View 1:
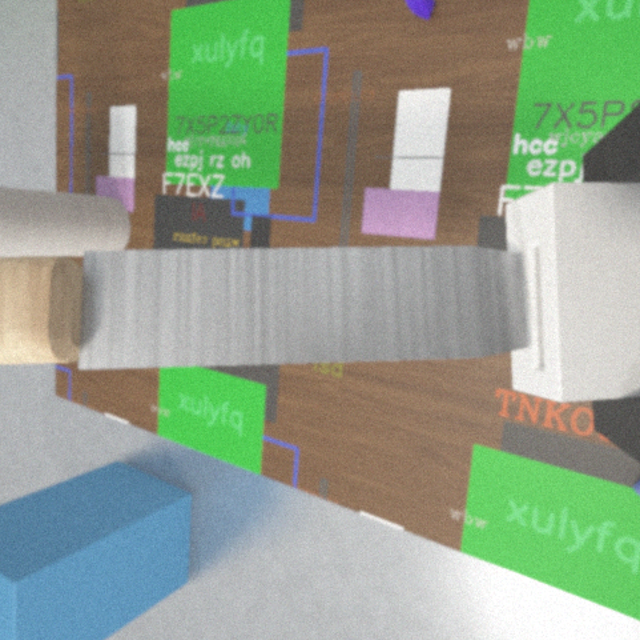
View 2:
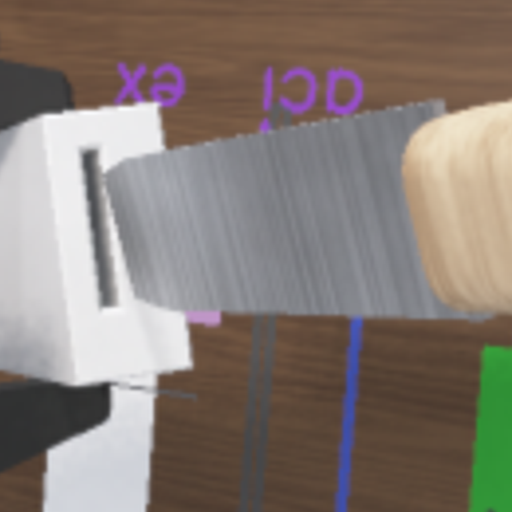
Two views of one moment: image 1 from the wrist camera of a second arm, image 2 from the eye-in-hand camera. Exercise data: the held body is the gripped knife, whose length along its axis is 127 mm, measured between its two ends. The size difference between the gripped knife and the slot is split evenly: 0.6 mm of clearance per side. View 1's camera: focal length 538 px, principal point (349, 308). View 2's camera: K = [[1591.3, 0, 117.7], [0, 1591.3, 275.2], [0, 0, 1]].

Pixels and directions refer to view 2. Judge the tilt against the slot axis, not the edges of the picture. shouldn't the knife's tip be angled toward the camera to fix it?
no
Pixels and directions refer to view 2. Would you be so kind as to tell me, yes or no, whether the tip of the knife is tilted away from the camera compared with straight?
No
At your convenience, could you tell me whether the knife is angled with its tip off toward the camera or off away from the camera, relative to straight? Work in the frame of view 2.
Toward
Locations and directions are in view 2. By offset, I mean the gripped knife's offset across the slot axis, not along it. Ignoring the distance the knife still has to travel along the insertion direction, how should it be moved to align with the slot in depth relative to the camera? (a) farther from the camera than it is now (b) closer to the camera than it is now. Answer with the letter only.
b
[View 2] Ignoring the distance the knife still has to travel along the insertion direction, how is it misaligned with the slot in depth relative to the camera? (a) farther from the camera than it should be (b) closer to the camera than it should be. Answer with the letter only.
a
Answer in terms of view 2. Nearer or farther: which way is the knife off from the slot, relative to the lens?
Farther
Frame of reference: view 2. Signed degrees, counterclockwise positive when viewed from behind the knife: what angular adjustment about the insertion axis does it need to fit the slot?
-8
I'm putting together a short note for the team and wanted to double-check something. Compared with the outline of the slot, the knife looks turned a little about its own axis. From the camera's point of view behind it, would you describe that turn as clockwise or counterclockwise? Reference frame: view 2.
Counterclockwise
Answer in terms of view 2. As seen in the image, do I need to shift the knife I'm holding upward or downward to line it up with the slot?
upward
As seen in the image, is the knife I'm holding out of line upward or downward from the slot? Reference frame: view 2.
downward
